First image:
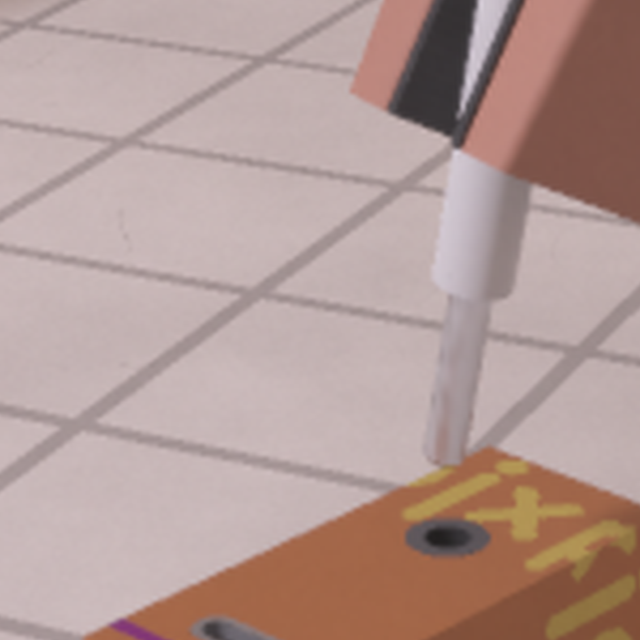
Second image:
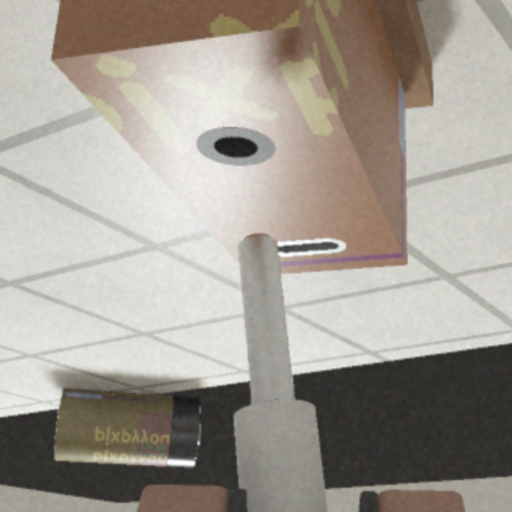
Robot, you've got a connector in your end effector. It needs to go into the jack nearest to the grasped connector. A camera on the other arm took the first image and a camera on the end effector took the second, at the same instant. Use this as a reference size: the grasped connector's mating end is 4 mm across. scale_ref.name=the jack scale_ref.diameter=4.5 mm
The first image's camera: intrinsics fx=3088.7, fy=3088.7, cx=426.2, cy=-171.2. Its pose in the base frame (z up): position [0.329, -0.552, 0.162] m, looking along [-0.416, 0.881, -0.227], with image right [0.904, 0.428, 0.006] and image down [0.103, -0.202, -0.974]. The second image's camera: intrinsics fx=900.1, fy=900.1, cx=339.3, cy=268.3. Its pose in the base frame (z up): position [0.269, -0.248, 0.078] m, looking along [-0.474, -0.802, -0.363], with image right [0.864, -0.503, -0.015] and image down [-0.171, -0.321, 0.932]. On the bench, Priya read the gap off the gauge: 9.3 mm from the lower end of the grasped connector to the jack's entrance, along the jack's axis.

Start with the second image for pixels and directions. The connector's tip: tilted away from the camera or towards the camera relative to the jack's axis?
Away
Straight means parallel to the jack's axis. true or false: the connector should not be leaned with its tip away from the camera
true
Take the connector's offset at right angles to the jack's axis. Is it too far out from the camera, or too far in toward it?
Too far out from the camera, 2.0 mm.
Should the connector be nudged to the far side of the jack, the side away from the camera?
No
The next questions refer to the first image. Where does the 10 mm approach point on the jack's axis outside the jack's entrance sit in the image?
(448, 437)
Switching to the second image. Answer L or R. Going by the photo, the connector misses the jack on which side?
R
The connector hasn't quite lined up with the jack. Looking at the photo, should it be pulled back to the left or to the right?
It should be pulled back to the left.
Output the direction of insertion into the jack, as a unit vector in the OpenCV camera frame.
[0.01, -0.93, 0.36]
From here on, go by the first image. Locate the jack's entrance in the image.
(447, 537)
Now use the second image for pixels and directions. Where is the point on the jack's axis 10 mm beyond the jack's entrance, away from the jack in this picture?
(230, 237)
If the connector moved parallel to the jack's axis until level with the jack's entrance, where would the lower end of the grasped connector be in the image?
(261, 157)
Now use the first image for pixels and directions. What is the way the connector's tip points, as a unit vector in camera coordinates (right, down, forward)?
[-0.15, 0.94, 0.30]
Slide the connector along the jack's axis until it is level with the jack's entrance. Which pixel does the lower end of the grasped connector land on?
(442, 553)
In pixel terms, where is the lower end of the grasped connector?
(443, 460)
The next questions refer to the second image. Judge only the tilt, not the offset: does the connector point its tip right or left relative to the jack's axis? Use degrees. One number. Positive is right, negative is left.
-8
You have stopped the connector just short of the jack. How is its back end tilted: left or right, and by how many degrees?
Right, 8°
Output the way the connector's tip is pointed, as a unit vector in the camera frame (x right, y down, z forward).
[-0.13, -0.89, 0.43]
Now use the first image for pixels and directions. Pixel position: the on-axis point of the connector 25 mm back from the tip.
(485, 210)
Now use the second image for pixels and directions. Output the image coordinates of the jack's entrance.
(235, 146)
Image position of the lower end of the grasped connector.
(257, 239)
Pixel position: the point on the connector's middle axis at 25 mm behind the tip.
(282, 489)
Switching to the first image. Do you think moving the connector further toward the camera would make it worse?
Yes
